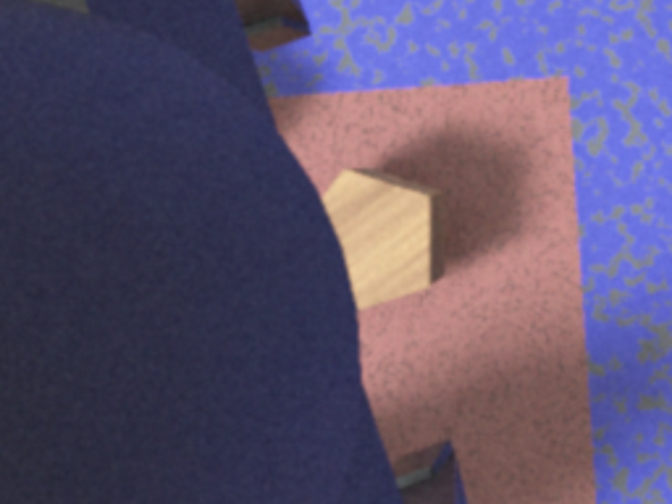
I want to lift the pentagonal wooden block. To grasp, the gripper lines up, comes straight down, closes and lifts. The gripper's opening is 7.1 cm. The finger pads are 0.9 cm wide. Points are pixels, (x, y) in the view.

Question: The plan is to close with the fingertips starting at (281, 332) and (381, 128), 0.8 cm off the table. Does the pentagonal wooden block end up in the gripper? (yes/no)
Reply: yes
